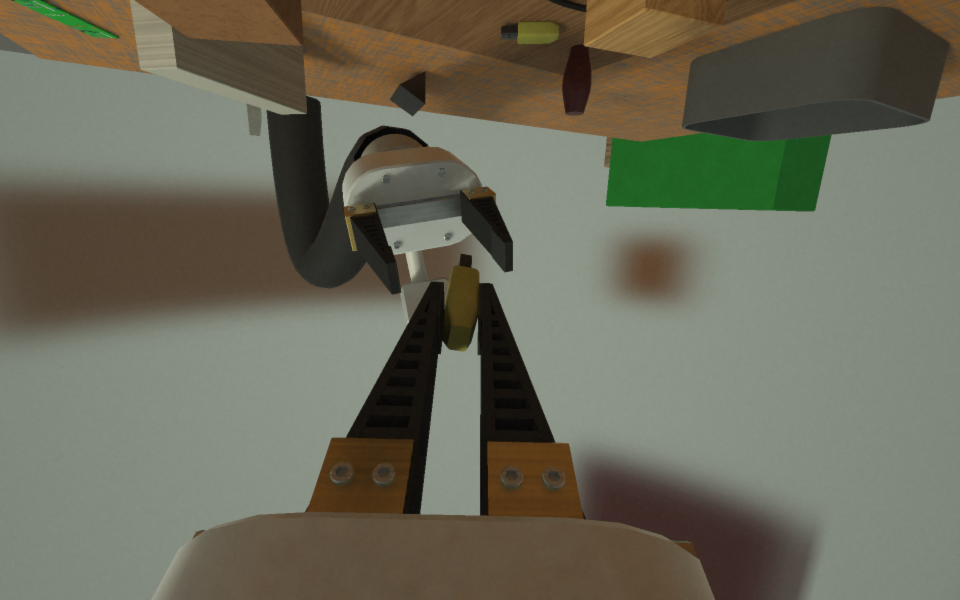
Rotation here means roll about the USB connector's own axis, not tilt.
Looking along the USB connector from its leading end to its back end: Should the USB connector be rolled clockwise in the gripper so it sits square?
Yes
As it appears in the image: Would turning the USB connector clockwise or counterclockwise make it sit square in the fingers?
Counterclockwise
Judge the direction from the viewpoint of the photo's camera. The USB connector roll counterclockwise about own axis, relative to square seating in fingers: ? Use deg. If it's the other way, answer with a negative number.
-10
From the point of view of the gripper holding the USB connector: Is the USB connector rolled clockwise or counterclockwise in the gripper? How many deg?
Clockwise, 10°
